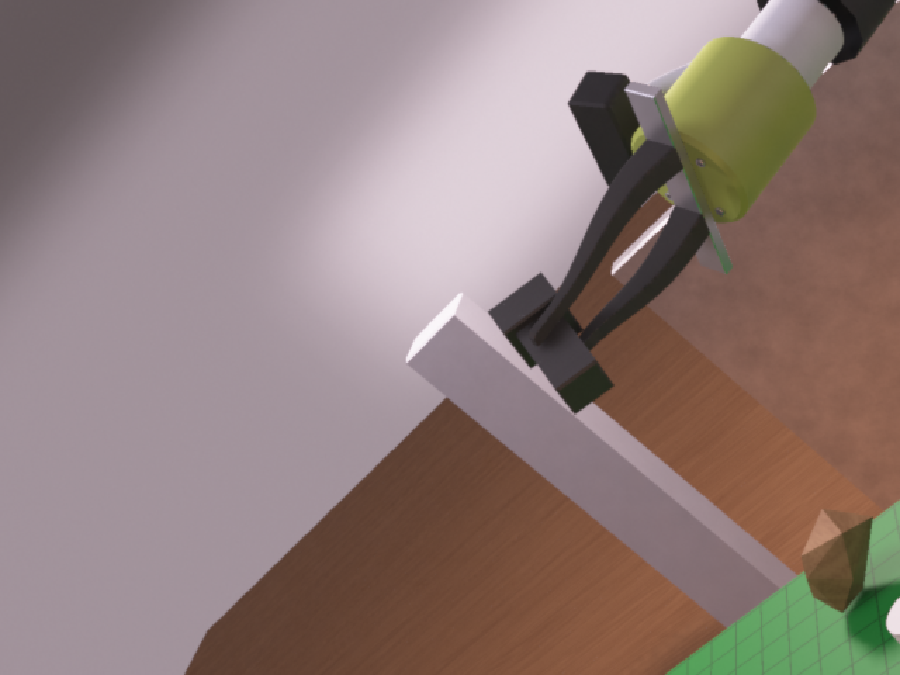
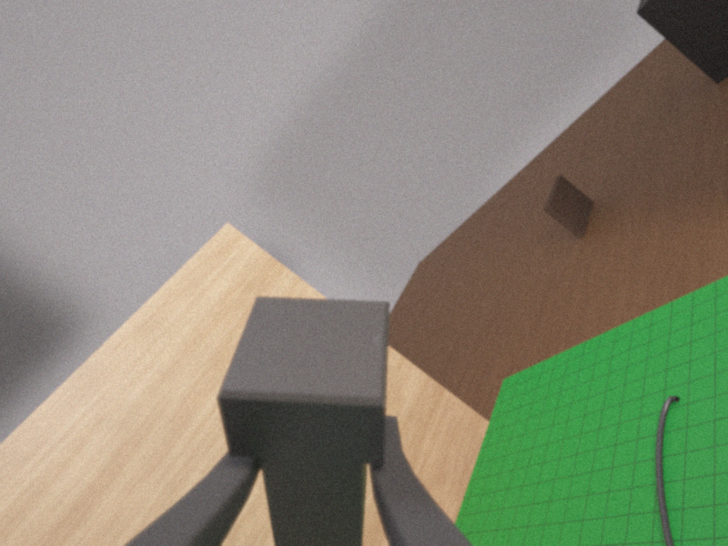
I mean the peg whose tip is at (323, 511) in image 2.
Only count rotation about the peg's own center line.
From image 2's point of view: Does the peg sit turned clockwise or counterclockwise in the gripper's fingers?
Clockwise

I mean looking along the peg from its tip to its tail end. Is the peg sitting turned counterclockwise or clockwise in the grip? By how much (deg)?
4° counterclockwise

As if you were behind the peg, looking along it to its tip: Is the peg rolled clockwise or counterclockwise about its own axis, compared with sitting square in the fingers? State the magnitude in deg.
4° clockwise

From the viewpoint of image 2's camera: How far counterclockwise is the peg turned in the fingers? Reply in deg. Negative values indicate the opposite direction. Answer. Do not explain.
-4
